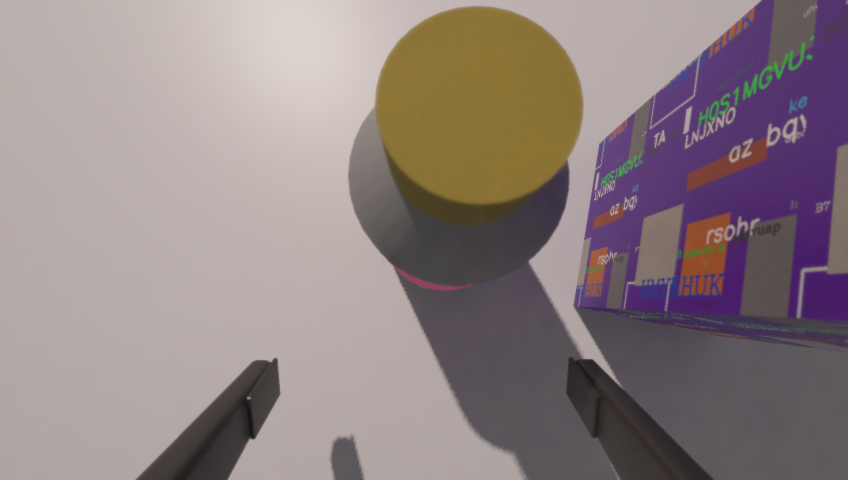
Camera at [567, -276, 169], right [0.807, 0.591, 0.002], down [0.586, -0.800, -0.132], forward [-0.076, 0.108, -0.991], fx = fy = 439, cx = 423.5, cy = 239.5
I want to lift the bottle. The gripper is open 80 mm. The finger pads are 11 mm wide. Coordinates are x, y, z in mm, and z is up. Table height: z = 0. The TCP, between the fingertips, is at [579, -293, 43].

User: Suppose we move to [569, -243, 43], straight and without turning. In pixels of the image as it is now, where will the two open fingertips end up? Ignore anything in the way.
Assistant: [359, 212] and [632, 211]

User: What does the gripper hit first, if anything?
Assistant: The carton

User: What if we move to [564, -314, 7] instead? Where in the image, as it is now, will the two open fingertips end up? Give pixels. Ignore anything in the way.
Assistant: [240, 380] and [464, 379]

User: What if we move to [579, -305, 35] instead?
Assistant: [263, 404] and [535, 403]

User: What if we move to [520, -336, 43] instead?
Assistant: [13, 375] and [302, 373]
